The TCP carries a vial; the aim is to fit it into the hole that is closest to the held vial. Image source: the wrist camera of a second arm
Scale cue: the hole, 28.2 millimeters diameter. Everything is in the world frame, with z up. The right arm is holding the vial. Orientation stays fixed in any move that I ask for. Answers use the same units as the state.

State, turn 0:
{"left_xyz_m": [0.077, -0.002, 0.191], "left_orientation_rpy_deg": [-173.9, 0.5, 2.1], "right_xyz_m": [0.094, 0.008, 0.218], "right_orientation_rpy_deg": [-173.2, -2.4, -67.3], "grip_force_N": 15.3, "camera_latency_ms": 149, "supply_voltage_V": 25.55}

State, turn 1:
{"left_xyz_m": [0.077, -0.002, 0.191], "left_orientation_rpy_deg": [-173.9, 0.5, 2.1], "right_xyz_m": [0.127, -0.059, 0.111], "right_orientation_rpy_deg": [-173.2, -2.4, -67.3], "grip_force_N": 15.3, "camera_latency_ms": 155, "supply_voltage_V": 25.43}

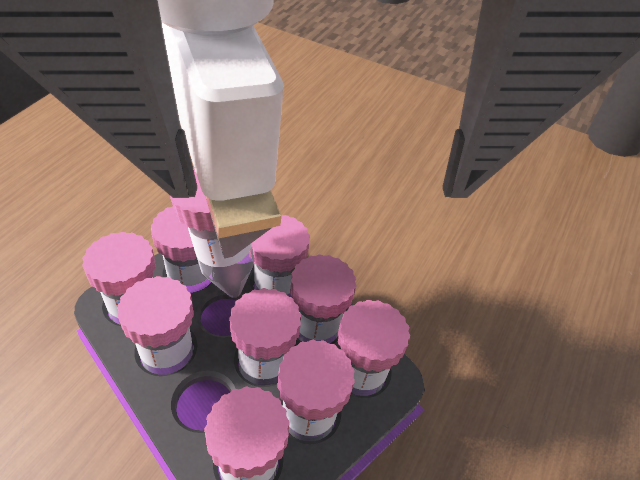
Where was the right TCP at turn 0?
[0.094, 0.008, 0.218]
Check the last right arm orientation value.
[-173.2, -2.4, -67.3]
